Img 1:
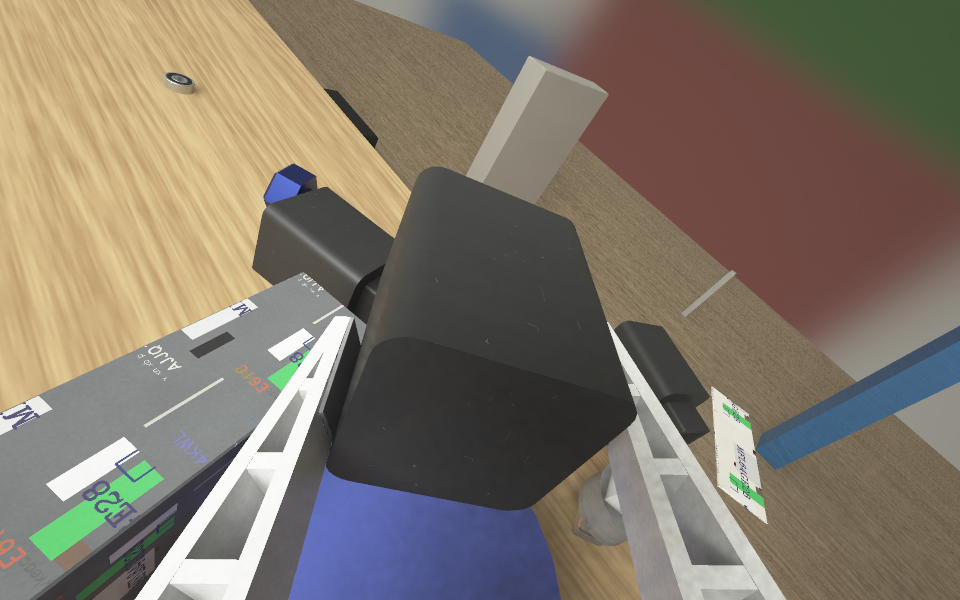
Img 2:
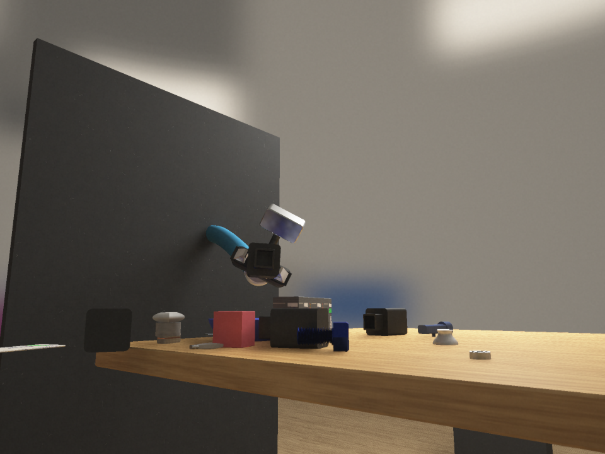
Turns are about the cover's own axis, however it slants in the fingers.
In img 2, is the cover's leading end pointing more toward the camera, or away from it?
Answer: toward
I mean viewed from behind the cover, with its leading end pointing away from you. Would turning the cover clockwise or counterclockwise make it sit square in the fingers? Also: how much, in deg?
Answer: counterclockwise, 22 degrees
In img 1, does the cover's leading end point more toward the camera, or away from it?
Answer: away
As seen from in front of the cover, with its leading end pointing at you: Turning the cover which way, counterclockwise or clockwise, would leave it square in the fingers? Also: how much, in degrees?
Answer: clockwise, 22 degrees
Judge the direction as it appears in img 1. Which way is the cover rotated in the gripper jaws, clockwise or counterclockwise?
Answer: clockwise
